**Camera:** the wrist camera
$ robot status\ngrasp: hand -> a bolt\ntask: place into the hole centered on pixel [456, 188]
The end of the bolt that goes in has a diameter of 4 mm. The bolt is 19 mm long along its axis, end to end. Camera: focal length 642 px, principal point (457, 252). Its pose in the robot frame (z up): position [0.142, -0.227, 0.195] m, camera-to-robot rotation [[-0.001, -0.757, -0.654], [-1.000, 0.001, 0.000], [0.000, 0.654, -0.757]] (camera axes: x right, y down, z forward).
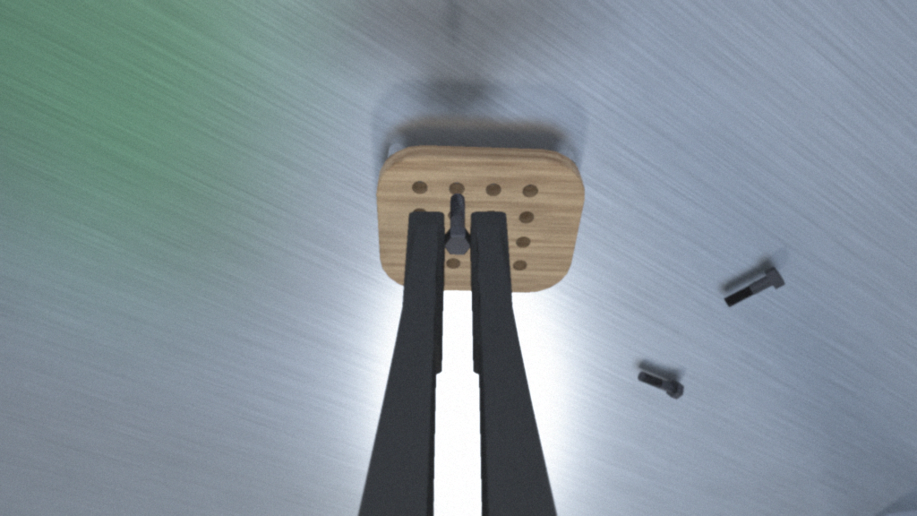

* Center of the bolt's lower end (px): (457, 198)
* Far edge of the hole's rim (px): (456, 195)
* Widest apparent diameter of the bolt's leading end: 15 px
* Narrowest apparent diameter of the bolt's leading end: 12 px
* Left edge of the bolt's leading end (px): (450, 198)
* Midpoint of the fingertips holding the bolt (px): (457, 228)
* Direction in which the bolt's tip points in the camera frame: [0.00, -0.65, 0.76]
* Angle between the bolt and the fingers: 6°
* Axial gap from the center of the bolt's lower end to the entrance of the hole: 11.4 mm
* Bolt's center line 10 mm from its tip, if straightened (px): (457, 222)
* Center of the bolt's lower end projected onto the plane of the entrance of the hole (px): (457, 175)
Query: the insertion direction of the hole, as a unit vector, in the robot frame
[0.00, 0.00, -1.00]
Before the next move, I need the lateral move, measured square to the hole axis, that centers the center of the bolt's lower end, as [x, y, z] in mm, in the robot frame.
[-4.7, 0.2, 0.0]
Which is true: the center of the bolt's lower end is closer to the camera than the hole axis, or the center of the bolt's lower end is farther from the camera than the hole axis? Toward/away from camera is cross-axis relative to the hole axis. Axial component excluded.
Closer
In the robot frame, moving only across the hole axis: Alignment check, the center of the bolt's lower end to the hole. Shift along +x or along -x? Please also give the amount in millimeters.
4.7 mm -x
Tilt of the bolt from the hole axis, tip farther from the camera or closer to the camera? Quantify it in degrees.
0°
